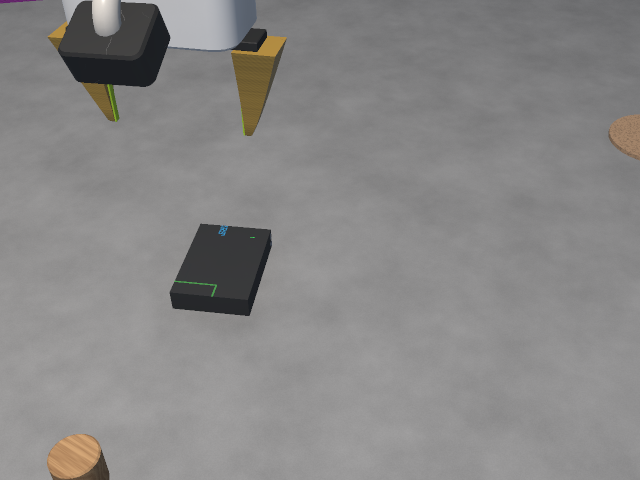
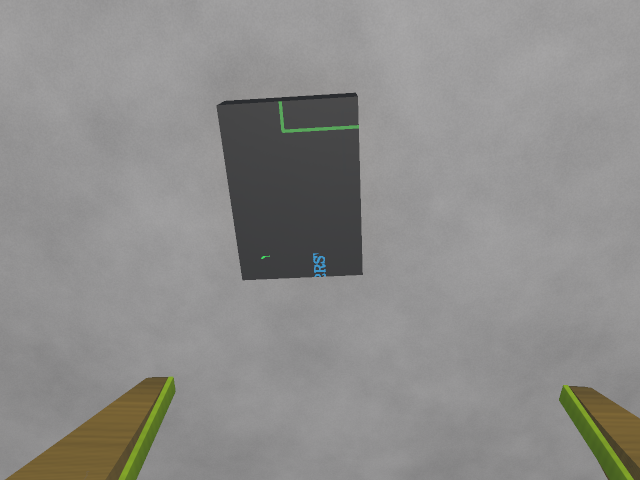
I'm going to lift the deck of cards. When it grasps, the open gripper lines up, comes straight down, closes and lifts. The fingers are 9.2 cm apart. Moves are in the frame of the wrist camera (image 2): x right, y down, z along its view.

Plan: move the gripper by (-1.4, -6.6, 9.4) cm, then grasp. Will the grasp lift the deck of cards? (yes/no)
yes
